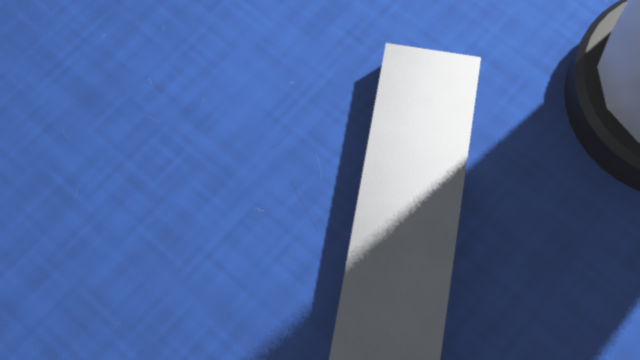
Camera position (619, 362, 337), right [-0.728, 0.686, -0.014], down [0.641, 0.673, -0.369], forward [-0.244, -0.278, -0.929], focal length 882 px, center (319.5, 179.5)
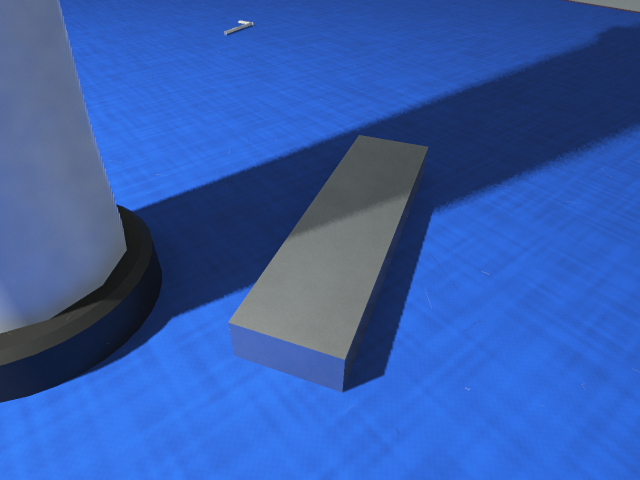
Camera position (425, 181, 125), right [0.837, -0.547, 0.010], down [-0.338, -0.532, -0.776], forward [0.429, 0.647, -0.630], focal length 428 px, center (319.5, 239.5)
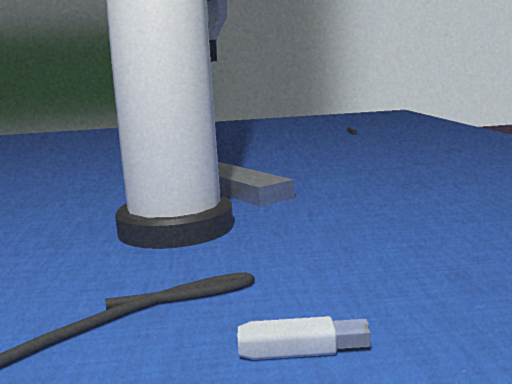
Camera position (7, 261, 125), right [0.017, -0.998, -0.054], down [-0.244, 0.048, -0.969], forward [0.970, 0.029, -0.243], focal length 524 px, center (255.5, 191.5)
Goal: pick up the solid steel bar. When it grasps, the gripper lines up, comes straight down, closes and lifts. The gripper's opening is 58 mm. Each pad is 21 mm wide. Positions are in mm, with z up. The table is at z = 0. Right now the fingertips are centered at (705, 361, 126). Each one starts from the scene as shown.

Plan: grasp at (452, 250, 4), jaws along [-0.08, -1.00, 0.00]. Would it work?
No.

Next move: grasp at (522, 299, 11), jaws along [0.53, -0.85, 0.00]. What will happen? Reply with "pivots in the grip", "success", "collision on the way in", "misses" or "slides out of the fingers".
success

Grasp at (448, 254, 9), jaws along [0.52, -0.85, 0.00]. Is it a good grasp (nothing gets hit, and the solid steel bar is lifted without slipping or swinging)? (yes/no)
no

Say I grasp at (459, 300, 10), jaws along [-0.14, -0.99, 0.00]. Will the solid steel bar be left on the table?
Yes.
